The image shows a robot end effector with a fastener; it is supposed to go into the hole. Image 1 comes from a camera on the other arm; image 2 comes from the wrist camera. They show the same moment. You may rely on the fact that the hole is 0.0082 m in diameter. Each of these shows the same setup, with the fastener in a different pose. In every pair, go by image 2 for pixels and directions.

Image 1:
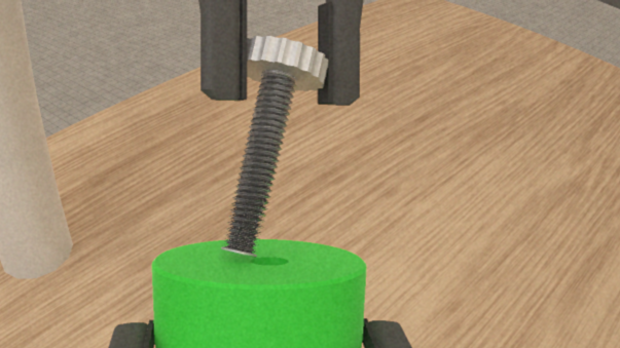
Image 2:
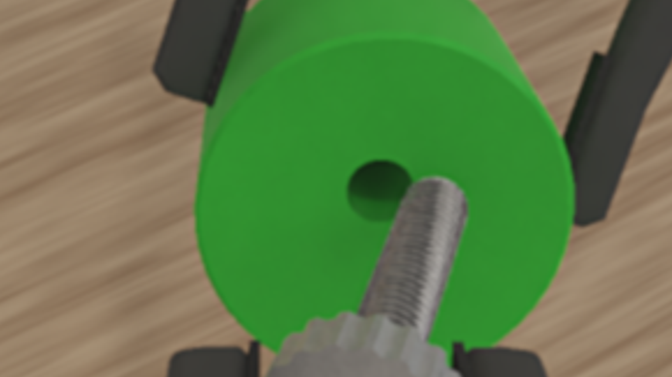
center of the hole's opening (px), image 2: (380, 191)
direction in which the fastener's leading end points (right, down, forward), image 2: [0.26, -0.50, 0.82]
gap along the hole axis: 2 mm

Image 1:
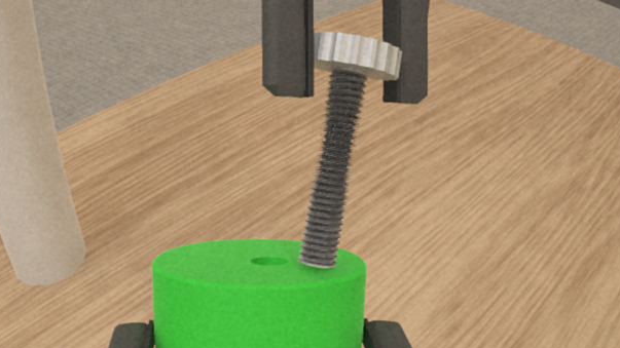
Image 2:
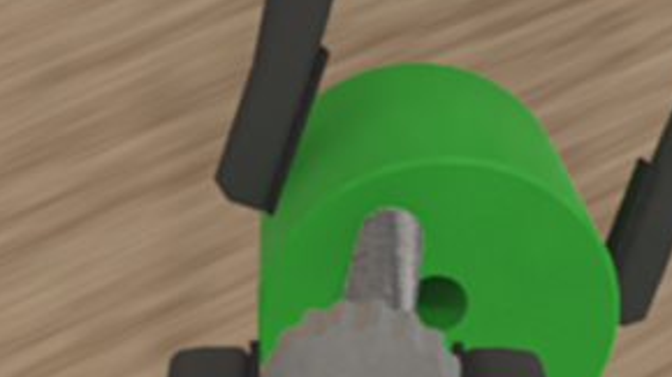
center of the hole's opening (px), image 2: (435, 304)
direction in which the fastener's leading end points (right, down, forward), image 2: [0.14, -0.39, 0.91]
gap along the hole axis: 1 mm

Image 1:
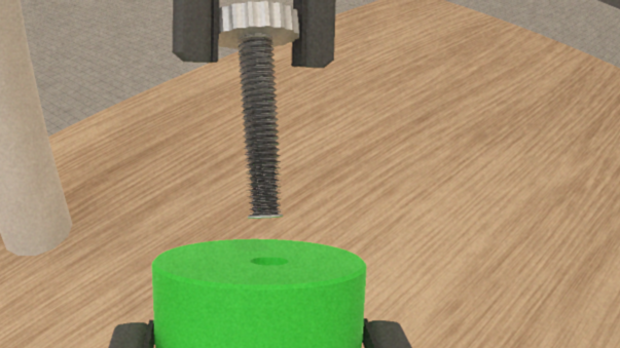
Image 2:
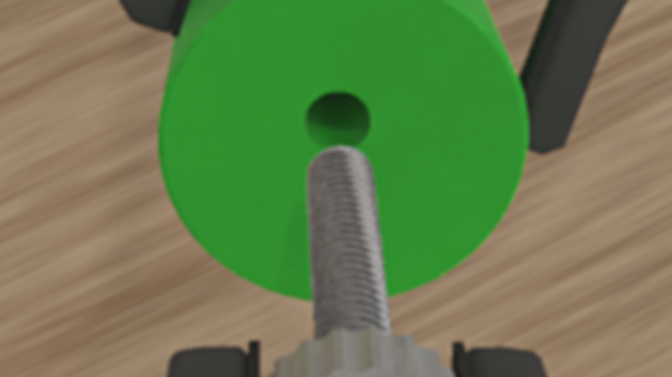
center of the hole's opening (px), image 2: (337, 121)
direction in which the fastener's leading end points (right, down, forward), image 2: [-0.01, -0.61, 0.79]
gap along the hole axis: 9 mm

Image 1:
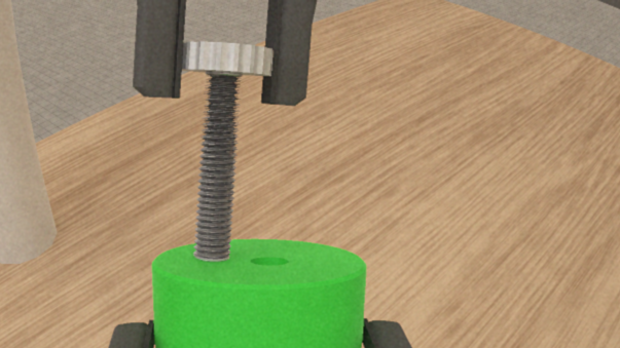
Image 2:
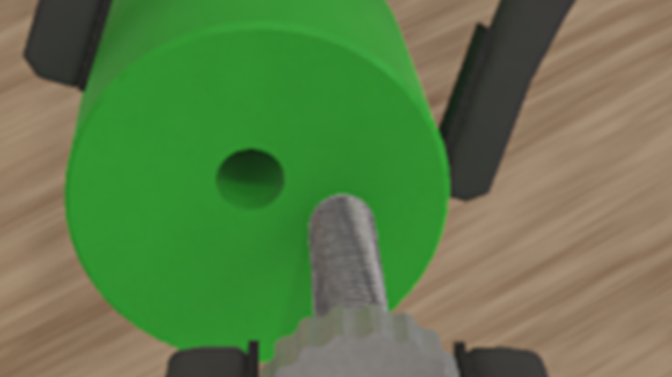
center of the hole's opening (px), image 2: (250, 179)
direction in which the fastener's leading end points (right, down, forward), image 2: [-0.01, -0.44, 0.90]
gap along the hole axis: 0 mm

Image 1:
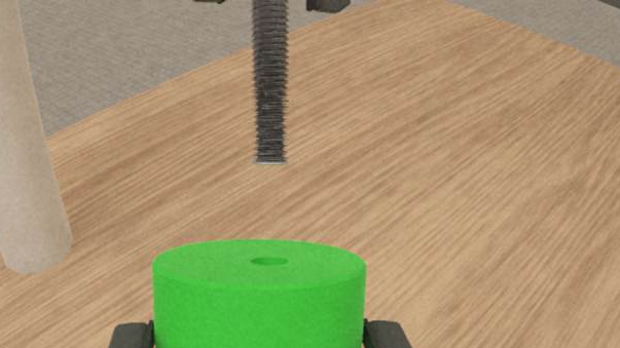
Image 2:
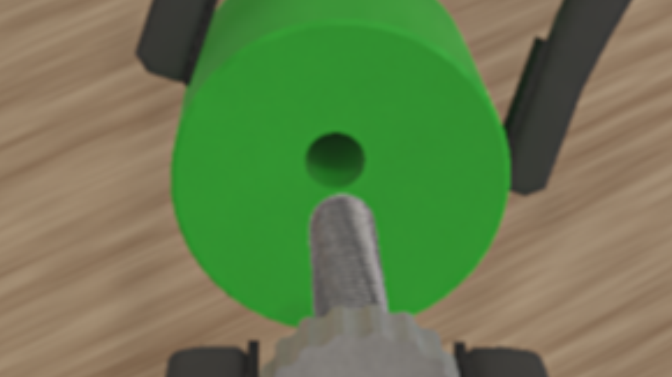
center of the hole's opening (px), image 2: (335, 160)
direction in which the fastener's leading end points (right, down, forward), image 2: [-0.01, -0.44, 0.90]
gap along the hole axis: 21 mm

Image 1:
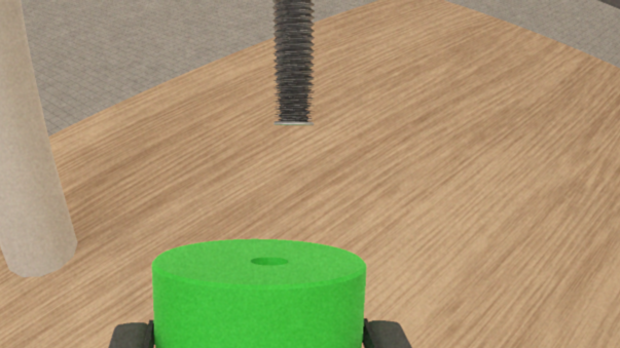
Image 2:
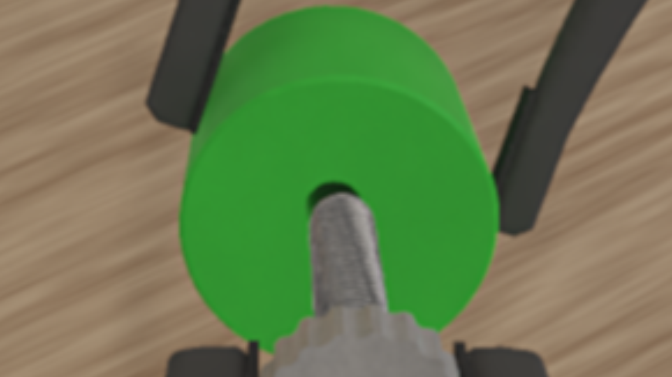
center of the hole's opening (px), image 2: (333, 207)
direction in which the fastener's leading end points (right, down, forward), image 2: [-0.01, -0.44, 0.90]
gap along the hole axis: 29 mm
